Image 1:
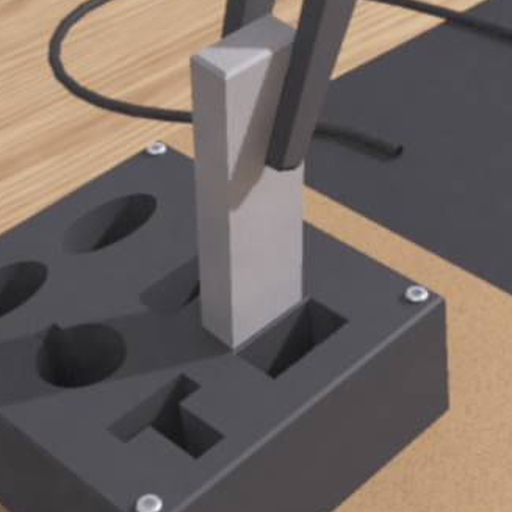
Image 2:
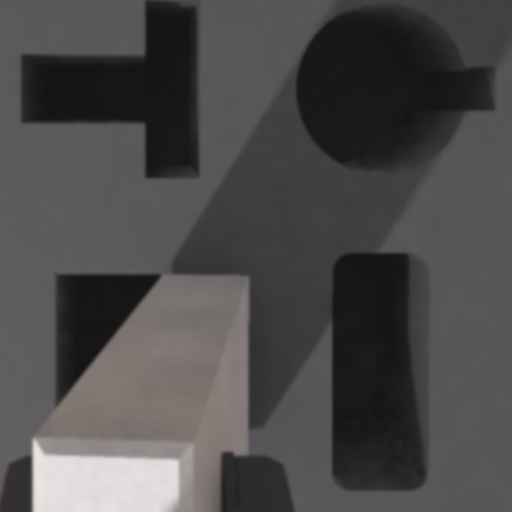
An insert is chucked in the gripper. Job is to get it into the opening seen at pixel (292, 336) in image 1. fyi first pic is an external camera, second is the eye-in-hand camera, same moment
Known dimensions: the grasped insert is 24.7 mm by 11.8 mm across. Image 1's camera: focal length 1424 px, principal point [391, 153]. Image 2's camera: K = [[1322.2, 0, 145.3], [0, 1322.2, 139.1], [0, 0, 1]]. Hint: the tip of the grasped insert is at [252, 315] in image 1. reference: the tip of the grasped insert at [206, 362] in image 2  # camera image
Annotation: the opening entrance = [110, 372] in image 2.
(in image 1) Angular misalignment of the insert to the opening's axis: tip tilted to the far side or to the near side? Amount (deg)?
5.0 degrees to the far side
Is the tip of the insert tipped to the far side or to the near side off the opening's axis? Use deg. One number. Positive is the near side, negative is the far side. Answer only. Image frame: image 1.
-5.0
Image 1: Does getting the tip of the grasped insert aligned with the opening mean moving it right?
Yes
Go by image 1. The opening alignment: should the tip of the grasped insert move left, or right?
Right
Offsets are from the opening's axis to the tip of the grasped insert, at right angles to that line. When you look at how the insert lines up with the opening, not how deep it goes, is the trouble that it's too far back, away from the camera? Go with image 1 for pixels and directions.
Yes
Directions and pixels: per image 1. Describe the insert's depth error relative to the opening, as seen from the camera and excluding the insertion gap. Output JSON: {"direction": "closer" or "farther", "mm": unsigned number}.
{"direction": "farther", "mm": 9.4}
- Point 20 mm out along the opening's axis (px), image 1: [285, 278]
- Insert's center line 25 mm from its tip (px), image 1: [251, 247]
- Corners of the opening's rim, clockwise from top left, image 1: [234, 352], [309, 297], [348, 320], [273, 378]
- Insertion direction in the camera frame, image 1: [0.05, 0.81, 0.59]
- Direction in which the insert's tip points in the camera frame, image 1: [-0.05, 0.76, 0.64]
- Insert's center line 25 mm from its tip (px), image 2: [190, 404]
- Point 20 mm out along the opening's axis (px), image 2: [106, 404]
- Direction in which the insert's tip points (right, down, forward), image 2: [0.12, -0.04, 0.99]
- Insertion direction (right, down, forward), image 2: [0.00, -0.02, 1.00]
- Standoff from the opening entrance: 0.0009 m
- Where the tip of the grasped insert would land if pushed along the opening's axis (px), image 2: [206, 361]
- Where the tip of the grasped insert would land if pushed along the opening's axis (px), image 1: [252, 317]
